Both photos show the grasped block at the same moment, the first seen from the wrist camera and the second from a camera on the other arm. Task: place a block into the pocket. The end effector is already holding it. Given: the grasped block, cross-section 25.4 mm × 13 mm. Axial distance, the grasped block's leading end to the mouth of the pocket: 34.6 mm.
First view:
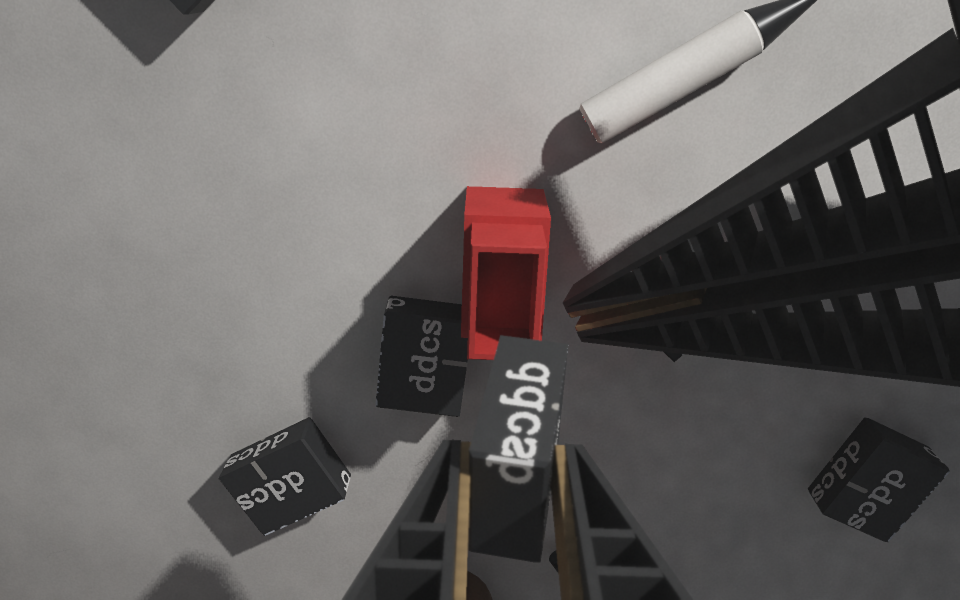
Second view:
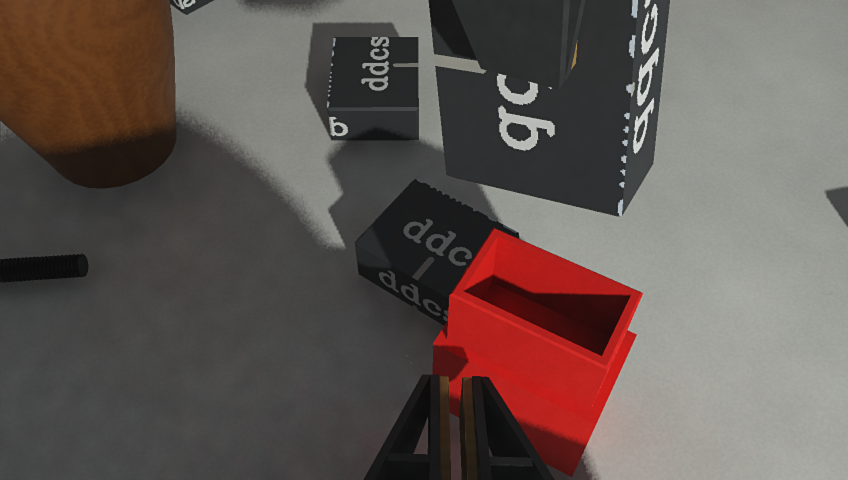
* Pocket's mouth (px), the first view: (505, 305)
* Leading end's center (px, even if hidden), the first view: (531, 387)
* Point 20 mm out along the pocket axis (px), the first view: (507, 342)
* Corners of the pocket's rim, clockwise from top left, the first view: (478, 251), (539, 253), (531, 355), (474, 353)
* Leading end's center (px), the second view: (548, 173)
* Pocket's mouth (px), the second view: (546, 292)
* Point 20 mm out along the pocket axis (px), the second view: (563, 224)
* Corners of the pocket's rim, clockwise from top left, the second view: (497, 236), (631, 294), (601, 356), (462, 290)
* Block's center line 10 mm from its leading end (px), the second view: (548, 110)
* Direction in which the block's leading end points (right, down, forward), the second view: [0.10, 0.78, 0.62]
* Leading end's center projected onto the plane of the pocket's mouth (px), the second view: (522, 304)
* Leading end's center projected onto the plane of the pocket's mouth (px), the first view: (523, 316)

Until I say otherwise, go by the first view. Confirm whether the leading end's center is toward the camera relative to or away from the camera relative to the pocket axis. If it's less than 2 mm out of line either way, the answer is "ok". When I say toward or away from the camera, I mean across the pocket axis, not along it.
Away

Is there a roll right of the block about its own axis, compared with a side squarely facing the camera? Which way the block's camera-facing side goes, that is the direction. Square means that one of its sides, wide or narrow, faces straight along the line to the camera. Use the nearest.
No

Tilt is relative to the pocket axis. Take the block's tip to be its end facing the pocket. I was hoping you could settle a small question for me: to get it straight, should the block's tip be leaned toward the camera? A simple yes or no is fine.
No

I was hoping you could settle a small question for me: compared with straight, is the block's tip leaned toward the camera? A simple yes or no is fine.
Yes

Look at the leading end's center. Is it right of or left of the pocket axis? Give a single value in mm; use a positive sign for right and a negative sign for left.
4.0

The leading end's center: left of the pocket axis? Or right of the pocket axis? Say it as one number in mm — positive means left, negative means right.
-4.0

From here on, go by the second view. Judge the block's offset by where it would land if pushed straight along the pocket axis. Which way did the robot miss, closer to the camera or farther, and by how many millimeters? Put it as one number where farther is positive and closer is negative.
-3.6 mm
